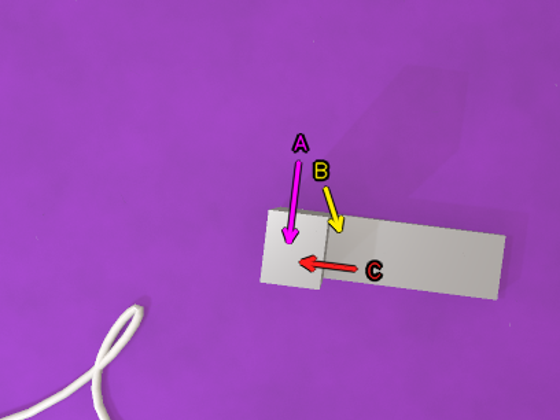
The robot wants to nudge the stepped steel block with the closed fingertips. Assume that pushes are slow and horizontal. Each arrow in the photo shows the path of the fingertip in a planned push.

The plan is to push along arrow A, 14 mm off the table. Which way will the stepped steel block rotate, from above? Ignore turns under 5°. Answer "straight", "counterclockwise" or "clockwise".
counterclockwise

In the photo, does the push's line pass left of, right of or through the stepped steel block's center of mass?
Left of it

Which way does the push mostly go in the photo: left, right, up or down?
down
